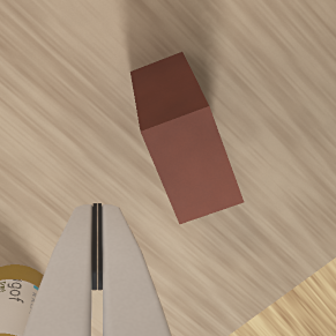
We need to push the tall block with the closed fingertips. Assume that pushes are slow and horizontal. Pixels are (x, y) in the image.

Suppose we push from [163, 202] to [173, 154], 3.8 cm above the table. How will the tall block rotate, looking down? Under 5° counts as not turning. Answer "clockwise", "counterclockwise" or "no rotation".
no rotation
